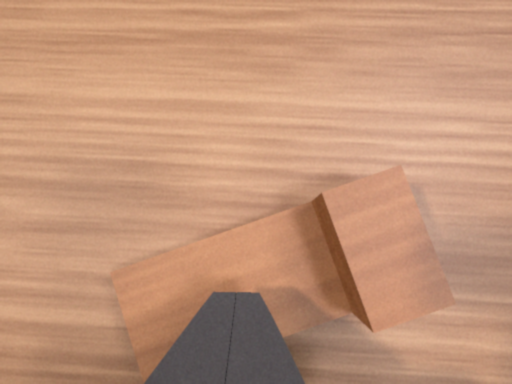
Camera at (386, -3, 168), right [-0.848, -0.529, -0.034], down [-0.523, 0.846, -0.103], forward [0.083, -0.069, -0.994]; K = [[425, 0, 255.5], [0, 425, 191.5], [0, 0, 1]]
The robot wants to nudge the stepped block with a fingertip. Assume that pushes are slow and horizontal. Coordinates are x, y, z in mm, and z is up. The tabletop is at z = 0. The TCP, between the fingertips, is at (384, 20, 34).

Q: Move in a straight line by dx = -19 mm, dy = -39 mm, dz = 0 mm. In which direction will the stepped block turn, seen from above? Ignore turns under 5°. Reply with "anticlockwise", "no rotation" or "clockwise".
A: no rotation

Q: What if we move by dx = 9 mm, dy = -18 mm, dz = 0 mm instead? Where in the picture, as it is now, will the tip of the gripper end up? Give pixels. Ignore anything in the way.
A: (244, 237)

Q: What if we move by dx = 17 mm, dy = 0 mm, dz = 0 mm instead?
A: (189, 271)

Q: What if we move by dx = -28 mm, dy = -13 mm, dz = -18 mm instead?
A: (330, 305)

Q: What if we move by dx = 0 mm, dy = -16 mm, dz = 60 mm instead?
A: (258, 276)
